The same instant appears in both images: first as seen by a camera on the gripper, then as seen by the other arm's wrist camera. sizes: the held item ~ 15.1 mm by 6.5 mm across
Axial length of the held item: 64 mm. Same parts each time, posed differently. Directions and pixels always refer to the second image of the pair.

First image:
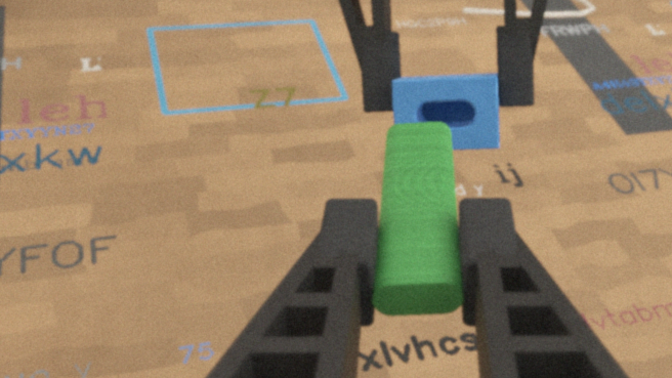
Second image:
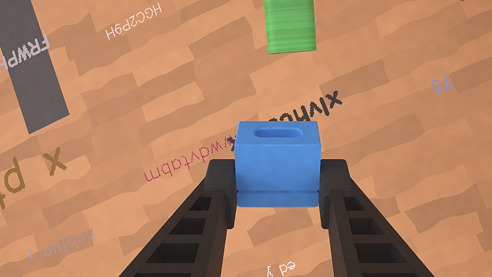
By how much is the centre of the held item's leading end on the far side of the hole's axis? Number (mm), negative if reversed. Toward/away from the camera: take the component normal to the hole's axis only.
2.3
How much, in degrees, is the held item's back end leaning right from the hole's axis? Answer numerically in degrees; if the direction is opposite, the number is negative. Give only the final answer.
-4
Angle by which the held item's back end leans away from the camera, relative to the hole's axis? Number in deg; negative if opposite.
19
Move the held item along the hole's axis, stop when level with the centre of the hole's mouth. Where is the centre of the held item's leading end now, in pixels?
(291, 129)
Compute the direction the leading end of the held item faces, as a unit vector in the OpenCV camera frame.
[0.07, 0.98, 0.17]

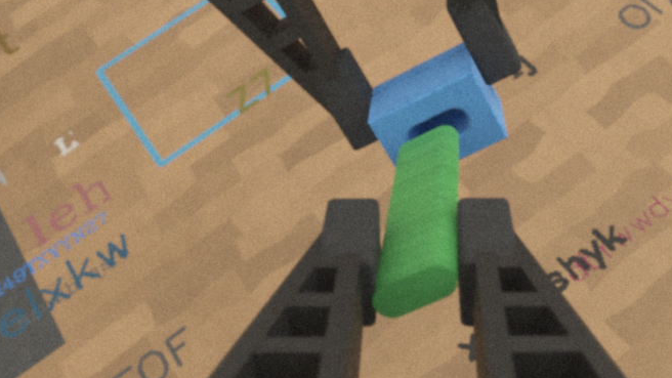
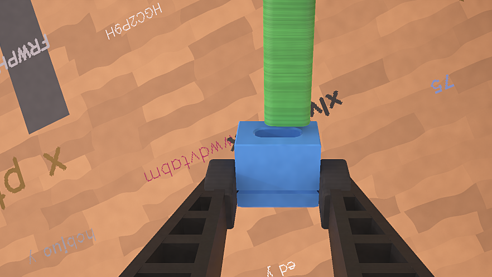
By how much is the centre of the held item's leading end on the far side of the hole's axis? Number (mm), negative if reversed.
1.1
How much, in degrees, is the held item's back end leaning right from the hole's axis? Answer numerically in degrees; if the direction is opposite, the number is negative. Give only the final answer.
0
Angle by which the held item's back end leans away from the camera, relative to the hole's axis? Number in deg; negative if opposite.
-4
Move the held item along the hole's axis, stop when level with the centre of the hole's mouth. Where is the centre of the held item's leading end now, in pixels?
(287, 130)
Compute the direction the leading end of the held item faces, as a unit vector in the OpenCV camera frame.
[-0.01, 0.84, 0.53]

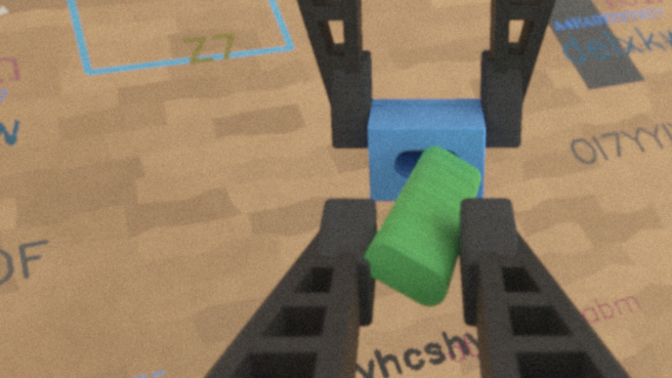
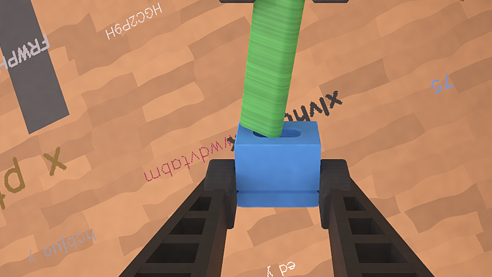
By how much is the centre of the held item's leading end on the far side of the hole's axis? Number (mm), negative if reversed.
0.3
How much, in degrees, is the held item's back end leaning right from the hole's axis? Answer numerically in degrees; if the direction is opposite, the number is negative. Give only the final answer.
8
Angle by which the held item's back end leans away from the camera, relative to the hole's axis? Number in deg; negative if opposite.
-6
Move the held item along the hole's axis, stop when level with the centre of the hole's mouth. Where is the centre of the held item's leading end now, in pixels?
(260, 132)
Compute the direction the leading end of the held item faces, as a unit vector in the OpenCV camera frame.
[-0.15, 0.82, 0.55]

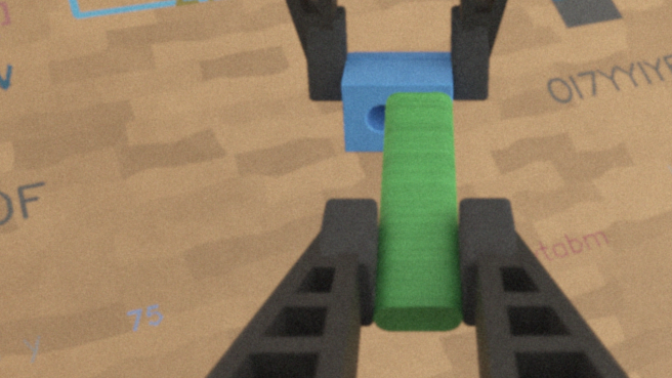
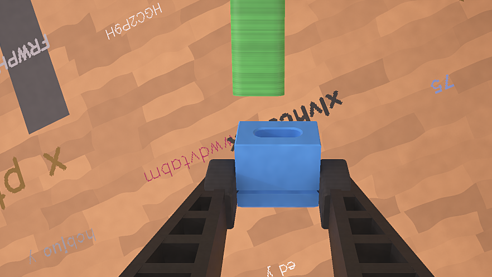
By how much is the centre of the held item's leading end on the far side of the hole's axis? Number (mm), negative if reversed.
-11.4
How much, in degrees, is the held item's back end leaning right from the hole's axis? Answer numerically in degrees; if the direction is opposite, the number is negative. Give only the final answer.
0
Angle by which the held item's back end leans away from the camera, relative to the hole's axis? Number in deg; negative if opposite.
11
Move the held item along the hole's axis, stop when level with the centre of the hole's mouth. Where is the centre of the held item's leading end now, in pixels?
(259, 148)
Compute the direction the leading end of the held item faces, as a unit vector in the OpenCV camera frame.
[0.00, 0.95, 0.30]

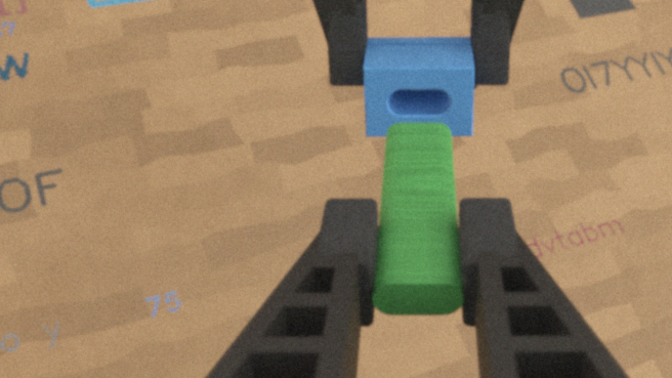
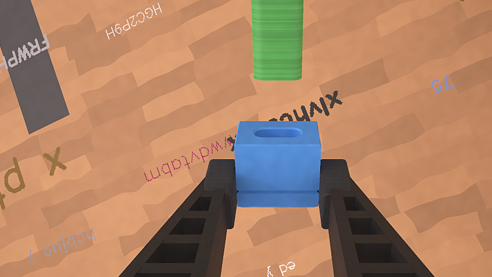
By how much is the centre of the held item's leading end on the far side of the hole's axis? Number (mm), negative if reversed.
0.0
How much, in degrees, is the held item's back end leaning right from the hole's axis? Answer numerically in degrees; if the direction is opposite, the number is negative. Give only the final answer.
0
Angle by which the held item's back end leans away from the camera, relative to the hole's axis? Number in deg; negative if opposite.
0
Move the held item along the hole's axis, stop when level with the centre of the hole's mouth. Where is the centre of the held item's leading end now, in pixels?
(277, 132)
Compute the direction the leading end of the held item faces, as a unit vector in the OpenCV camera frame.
[0.00, 0.88, 0.48]

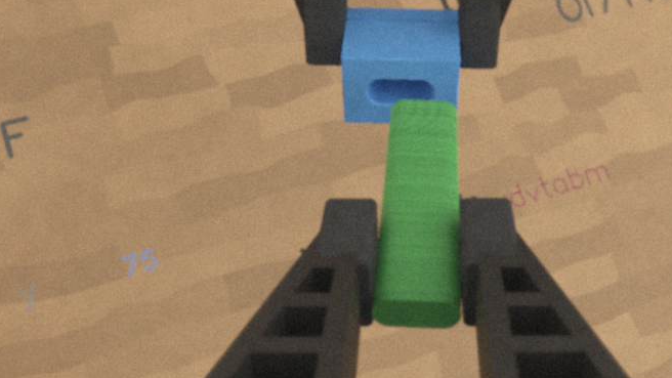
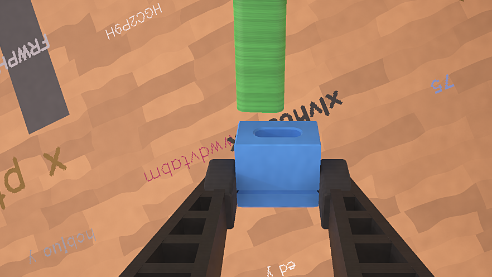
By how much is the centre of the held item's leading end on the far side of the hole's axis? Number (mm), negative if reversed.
-0.9
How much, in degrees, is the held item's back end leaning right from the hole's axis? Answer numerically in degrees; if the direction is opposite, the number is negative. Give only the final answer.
1
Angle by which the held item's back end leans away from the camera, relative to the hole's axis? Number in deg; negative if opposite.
-4
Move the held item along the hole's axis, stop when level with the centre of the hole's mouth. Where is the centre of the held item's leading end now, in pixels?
(260, 133)
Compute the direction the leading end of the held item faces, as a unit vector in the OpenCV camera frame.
[-0.02, 0.84, 0.54]
